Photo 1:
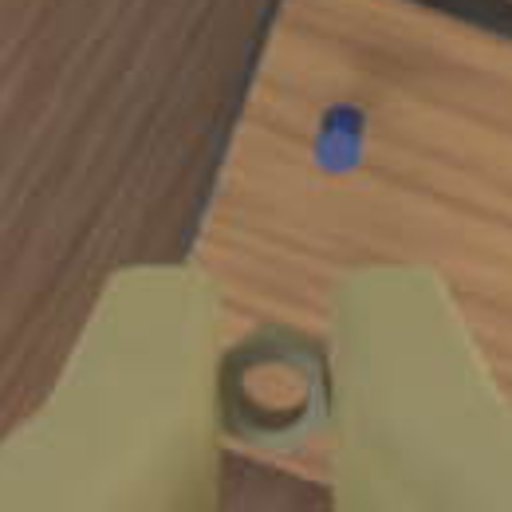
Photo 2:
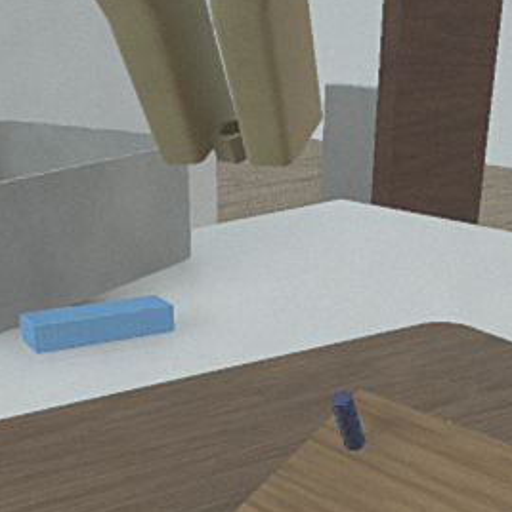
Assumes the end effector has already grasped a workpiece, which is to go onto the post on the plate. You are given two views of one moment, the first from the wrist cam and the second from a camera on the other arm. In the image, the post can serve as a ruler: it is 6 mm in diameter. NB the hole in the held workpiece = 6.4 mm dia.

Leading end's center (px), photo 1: (277, 376)
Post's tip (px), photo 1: (336, 152)
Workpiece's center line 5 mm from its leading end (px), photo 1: (270, 397)
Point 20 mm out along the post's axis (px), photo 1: (329, 191)
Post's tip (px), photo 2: (340, 397)
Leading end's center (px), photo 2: (243, 150)
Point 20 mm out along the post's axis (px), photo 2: (321, 336)
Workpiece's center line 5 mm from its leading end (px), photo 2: (235, 127)
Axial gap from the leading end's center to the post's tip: 71.3 mm
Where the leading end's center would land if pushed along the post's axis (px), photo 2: (328, 407)
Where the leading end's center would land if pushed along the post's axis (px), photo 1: (321, 181)
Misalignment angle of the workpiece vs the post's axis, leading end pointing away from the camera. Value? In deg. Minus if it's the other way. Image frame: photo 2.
-1
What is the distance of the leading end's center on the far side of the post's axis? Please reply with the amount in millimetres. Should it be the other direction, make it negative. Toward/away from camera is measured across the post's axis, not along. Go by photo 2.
-2.2
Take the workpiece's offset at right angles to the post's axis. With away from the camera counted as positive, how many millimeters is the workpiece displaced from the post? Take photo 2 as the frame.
-2.2 mm
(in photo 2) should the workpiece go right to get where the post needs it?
yes
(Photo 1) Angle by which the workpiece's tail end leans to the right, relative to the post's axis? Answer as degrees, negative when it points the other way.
-2
